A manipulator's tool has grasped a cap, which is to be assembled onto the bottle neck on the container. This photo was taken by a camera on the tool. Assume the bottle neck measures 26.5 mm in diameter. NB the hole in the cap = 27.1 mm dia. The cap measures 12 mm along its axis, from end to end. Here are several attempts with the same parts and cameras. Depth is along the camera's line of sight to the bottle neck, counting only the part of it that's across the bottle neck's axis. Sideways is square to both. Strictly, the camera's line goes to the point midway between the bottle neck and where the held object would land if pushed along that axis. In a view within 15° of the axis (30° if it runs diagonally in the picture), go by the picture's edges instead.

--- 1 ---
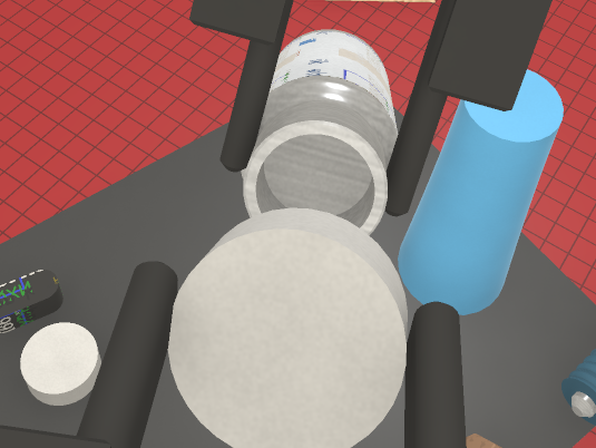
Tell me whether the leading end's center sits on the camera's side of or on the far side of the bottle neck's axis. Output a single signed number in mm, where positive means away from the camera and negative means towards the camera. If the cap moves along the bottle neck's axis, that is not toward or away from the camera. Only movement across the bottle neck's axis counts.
+3.0
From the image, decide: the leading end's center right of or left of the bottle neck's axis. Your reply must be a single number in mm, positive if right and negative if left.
-0.1
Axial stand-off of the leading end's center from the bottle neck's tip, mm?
42.2 mm

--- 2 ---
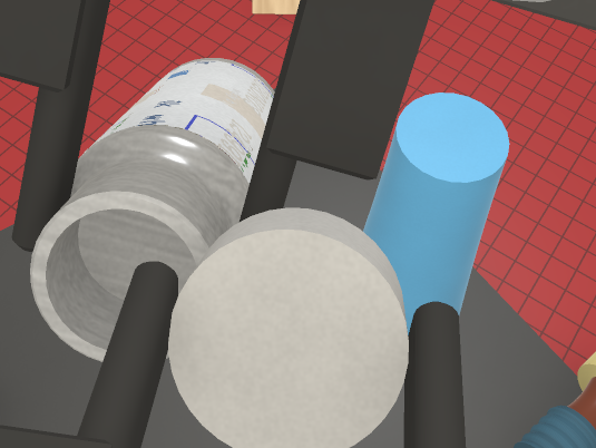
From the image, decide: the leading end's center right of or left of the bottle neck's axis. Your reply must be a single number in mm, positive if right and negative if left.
+23.9
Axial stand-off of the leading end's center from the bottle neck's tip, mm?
2.6 mm

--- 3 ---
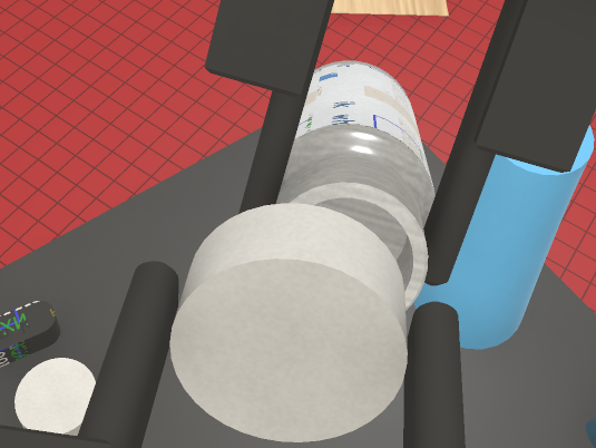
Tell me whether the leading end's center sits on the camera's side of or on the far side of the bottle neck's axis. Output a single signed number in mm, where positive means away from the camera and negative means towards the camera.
-3.7
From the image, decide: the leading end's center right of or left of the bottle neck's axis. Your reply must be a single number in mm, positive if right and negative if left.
-6.9
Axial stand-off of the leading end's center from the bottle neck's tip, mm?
20.6 mm

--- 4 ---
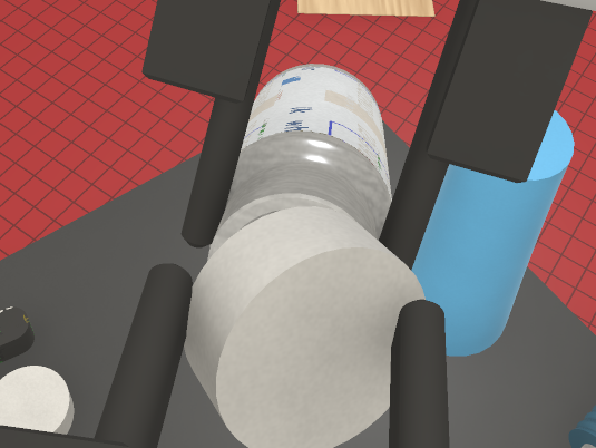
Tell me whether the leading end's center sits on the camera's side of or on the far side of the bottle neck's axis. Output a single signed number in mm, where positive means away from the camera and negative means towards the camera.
-2.6
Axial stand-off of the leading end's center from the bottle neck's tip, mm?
15.1 mm

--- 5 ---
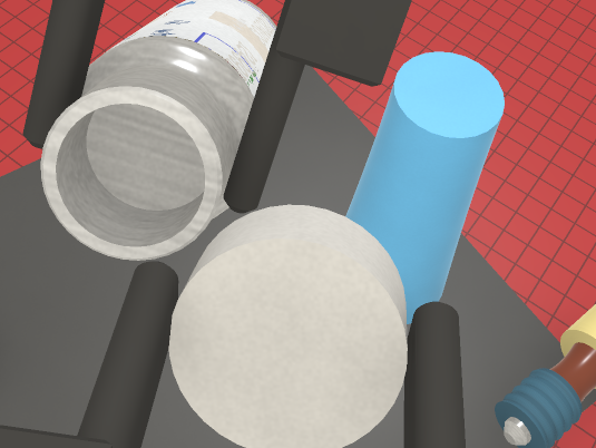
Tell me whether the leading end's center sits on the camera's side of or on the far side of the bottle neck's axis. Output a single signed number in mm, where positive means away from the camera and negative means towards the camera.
+4.9
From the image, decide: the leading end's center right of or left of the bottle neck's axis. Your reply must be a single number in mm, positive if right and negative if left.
+28.5
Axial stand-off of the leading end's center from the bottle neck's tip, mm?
9.4 mm
